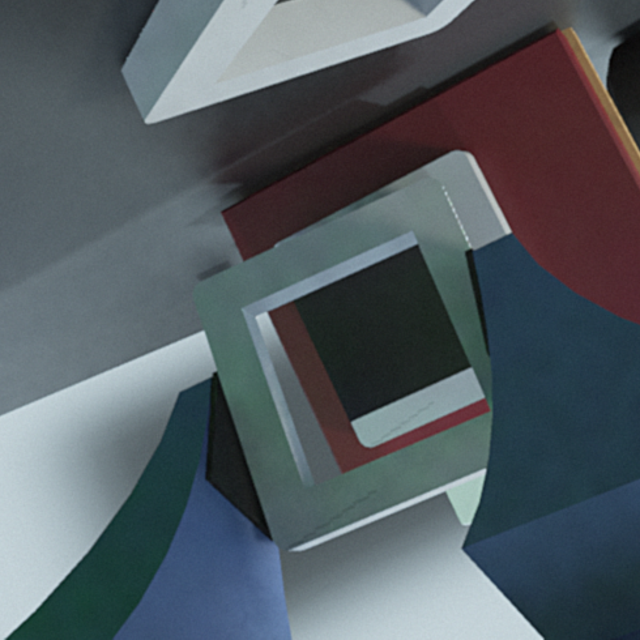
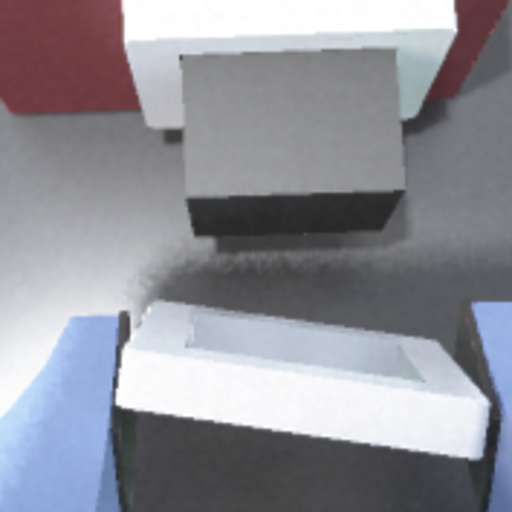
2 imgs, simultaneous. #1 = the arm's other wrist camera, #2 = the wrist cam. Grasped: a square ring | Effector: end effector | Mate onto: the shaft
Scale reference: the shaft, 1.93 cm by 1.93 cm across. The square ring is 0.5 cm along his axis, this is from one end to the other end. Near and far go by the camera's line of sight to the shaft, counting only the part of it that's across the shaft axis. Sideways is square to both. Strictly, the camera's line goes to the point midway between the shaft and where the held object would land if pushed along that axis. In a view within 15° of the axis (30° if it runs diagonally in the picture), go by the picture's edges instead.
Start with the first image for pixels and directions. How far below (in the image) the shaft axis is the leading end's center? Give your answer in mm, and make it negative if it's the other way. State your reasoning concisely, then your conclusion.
Leading end at [370, 364], shaft at [384, 312]
Gap along the axis ≈ 12.6 mm
Pushed straight on, it lands at [400, 346]
Its miss has a component of 37.2 px down in the image
Scale that way ≈ 8.79 px/mm
Offset = 37.2 / 8.79 = 4.2 mm
Answer: 4.2
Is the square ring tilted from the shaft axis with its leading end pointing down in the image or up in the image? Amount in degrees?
down, 15°
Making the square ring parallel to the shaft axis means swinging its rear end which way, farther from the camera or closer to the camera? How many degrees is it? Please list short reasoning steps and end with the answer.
Leading end at [370, 364]
10 mm back along its center line: [346, 347]
If it were straight, that would be at [341, 381]
The difference has a component of 17.9 px closer to the camera
At about 9.83 px/mm, that's 17.9 / 9.83 = 1.8 mm
Its rear end leans asin(1.8 / 10) = 10° that way, so its leading end points farther from the camera
Answer: farther, 10°
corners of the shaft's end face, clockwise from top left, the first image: [280, 273], [420, 201], [497, 355], [350, 422]
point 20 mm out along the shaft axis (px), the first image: [331, 336]
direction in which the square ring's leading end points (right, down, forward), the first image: [0.29, 0.32, 0.90]
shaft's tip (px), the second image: [291, 215]
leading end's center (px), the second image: [300, 344]
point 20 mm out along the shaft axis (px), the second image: [301, 429]
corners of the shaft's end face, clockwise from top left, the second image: [185, 197], [405, 190], [382, 231], [193, 237]
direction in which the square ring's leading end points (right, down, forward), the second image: [0.14, -0.99, -0.02]
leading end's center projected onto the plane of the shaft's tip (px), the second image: [293, 206]
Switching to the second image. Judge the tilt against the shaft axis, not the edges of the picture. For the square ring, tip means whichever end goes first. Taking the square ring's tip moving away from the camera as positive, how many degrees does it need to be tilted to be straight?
15°
